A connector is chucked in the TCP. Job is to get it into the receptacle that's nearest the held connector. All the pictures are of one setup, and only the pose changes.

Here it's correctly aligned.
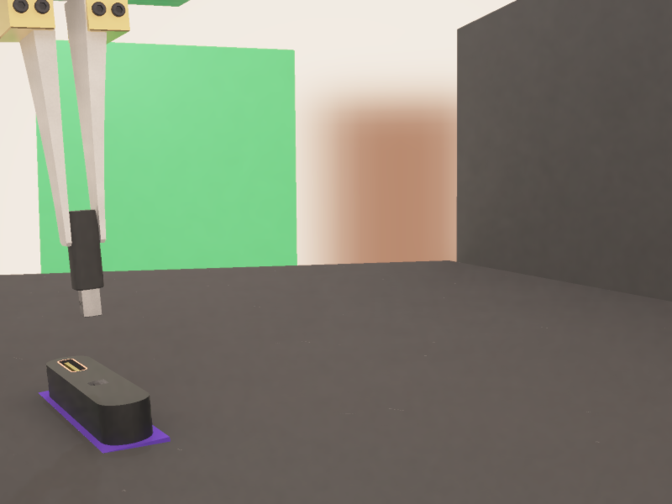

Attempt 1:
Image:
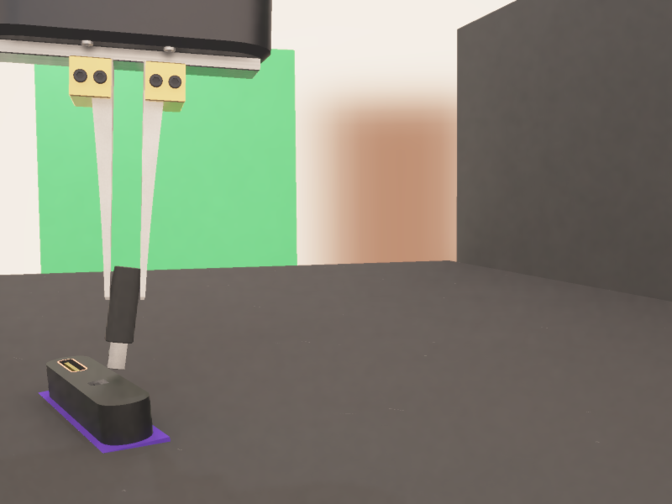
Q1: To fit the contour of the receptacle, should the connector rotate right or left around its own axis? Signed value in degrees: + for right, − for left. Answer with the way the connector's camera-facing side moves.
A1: 14.3
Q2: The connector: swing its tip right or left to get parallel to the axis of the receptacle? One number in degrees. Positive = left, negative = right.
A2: -12.0
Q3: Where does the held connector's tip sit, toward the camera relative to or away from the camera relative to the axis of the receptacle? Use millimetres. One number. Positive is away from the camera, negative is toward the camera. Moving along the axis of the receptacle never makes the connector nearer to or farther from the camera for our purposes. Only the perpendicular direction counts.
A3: 8
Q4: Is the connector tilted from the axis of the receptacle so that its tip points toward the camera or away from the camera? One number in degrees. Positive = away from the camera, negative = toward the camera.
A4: -3.8
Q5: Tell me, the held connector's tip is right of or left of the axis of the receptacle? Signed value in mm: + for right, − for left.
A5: 8
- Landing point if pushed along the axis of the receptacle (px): (116,375)
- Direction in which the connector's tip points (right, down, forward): [-0.11, 0.99, -0.02]

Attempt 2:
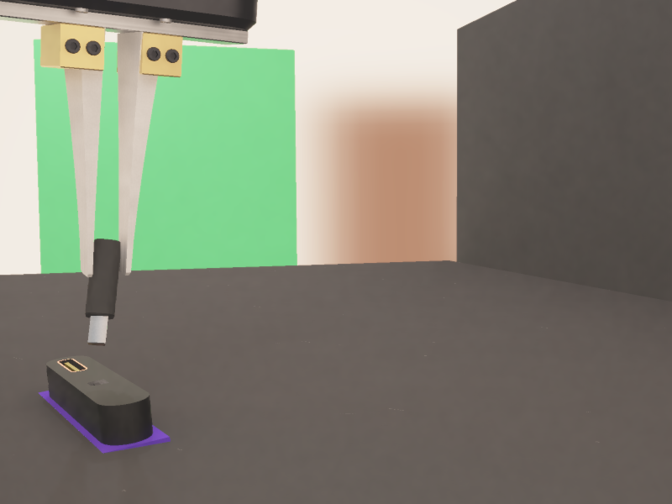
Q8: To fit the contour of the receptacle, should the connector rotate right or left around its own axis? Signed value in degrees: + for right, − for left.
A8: 16.6
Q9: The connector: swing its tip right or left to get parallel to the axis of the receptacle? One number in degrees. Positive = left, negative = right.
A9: -11.3
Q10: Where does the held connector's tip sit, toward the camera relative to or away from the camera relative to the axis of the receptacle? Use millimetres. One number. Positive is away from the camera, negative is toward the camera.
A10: -4
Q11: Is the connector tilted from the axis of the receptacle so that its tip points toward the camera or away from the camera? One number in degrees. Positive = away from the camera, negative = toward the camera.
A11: -18.8
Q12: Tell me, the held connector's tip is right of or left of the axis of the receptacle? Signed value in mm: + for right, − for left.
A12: 1
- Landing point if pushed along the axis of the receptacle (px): (100,384)
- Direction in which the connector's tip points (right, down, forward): [-0.03, 0.96, -0.26]

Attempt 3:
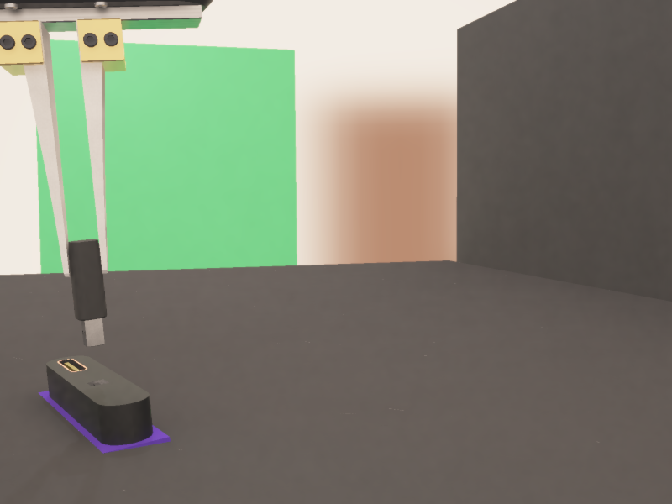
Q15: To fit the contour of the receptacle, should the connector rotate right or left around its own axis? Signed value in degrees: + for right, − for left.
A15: 0.0
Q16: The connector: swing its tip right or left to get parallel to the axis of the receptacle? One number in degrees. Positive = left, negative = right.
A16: 0.0
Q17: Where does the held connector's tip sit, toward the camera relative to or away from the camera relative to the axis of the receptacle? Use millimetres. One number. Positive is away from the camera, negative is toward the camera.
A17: 0
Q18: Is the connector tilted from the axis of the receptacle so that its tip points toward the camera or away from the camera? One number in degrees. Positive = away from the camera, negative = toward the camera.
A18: 0.1
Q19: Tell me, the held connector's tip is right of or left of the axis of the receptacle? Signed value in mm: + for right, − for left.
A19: 0
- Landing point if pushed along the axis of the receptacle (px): (97,382)
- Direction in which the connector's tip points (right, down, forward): [0.07, 0.99, 0.10]

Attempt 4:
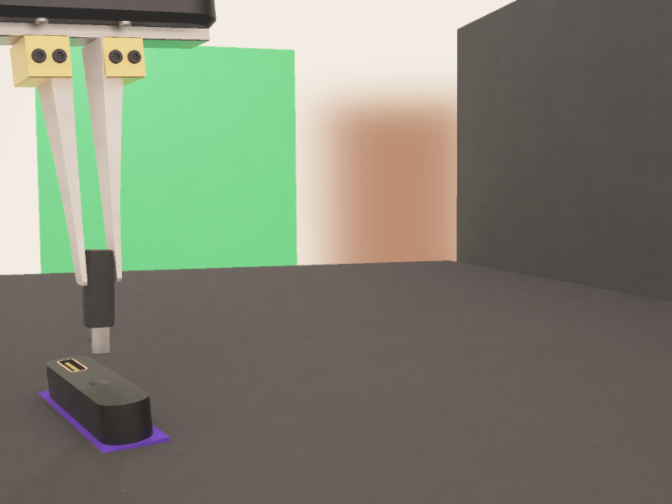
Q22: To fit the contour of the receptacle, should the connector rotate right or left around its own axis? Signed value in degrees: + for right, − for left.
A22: 0.5
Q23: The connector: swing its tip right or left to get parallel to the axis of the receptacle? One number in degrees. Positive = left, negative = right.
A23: -5.3
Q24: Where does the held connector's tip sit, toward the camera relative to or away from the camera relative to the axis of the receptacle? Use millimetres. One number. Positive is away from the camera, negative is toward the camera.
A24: 7
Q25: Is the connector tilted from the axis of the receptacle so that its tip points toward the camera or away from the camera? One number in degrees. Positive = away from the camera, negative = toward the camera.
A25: -1.2
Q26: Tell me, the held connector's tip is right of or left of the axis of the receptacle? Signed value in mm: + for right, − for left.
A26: 2
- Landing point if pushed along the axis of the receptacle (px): (101,378)
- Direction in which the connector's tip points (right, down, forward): [-0.01, 1.00, 0.05]
